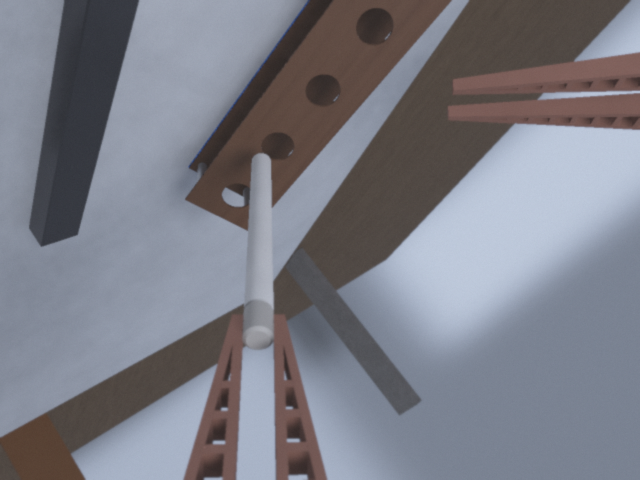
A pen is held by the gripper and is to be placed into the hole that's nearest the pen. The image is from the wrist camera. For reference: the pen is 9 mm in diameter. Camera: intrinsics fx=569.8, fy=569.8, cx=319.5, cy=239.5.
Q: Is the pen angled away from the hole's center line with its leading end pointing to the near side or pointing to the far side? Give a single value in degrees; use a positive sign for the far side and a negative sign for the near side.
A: 10

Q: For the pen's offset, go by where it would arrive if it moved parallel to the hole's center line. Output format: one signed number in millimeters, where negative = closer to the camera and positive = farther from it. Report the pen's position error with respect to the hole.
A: -1.4

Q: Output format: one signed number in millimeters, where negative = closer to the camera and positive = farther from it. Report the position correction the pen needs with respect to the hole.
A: 1.4

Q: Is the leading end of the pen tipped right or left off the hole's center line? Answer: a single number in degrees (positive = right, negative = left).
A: 1

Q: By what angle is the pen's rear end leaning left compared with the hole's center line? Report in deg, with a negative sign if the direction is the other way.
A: 1

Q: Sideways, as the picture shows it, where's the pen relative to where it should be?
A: Too far left

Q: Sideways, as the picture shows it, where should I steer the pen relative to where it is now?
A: Further right
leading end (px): [261, 152]
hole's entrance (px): [277, 146]
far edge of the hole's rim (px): [278, 160]
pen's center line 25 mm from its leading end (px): [261, 174]
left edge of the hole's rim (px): [261, 147]
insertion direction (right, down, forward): [-0.10, -0.66, 0.75]
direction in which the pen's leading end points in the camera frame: [-0.08, -0.52, 0.85]
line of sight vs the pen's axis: 23°
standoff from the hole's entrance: 7.0 mm
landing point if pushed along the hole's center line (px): [261, 145]
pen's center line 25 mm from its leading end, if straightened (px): [262, 182]
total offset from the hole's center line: 8.3 mm
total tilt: 10°
